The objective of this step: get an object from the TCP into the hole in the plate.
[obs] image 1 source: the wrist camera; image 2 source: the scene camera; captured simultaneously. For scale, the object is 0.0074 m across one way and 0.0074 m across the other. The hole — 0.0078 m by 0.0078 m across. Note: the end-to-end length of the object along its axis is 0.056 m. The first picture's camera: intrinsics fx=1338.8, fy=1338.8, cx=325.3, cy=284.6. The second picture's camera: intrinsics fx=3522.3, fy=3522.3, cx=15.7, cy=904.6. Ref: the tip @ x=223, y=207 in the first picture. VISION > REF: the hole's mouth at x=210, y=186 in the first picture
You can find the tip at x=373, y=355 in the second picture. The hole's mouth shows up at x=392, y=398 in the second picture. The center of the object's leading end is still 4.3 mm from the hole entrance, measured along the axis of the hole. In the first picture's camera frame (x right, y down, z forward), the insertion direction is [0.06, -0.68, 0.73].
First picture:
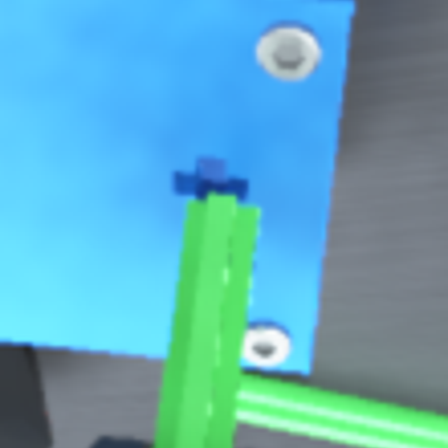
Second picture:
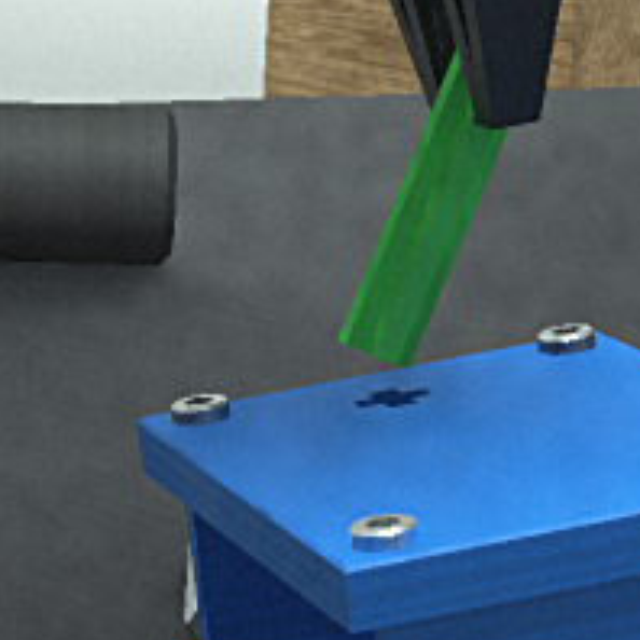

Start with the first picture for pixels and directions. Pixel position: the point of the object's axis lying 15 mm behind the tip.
x=206, y=349

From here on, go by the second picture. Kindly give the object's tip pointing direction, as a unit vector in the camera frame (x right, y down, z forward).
[-0.36, 0.91, 0.22]

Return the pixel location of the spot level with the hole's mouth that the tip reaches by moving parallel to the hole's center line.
x=377, y=396

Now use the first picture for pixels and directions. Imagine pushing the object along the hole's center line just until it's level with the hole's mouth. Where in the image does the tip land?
x=228, y=181

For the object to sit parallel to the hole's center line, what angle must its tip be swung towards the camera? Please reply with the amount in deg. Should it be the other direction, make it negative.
-30

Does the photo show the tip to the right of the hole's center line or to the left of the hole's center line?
Right

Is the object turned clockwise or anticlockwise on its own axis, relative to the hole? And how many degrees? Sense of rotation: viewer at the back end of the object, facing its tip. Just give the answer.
0°

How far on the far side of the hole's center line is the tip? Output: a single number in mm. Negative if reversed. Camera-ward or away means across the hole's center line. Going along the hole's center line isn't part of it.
-1.2

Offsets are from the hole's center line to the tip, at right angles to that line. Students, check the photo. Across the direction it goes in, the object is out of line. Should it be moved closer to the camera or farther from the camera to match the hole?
Farther
